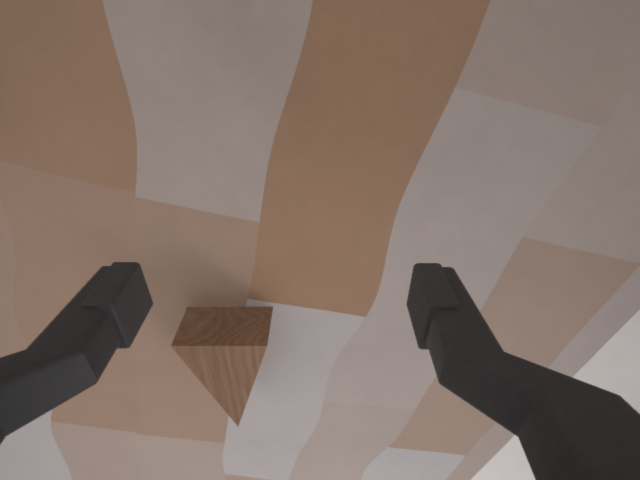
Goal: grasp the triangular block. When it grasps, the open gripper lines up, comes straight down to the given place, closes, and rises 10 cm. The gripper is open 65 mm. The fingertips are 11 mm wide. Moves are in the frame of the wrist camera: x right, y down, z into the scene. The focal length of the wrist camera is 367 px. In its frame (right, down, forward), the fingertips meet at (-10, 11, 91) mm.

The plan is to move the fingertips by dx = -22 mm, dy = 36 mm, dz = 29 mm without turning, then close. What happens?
A finger catches its edge, and pushes it aside.

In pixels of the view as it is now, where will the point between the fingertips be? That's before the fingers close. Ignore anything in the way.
(222, 382)

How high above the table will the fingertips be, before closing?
25 mm
